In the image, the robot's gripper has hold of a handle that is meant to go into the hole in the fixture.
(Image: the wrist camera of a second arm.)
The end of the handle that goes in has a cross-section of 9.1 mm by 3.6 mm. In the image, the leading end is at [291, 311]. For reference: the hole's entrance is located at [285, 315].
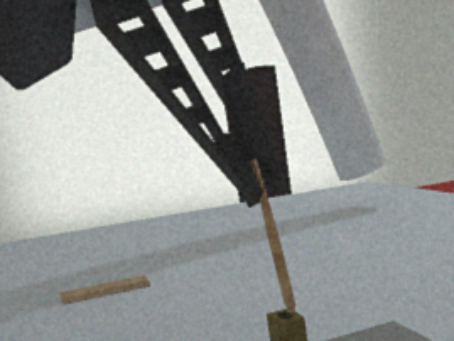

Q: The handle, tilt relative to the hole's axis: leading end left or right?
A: Right
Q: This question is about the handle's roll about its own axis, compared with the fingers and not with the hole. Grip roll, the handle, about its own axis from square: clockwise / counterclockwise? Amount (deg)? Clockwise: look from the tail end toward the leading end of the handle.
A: Hard to tell from this view: somewhere between 34° clockwise and 8° counterclockwise. A closer look or another angle would help.
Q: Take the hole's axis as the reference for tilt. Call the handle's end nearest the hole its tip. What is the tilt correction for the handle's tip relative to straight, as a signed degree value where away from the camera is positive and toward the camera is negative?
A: +6°
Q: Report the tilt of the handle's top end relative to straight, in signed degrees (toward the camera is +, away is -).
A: -6°
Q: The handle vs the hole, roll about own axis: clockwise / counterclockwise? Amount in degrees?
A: Can't tell exactly from this view: somewhere between 31° clockwise and 11° counterclockwise. A closer look or another angle would help.
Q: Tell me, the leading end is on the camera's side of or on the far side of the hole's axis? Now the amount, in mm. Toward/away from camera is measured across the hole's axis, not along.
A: Unclear from this view: somewhere between 4.0 mm to the camera's side and 7.0 mm to the far side. A closer look or another angle would help.
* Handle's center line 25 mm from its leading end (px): [279, 262]
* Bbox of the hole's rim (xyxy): [276, 311, 293, 319]
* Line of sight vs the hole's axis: 71°
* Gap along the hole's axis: 1.1 mm
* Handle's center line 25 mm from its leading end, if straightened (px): [285, 262]
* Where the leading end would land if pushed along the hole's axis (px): [292, 313]
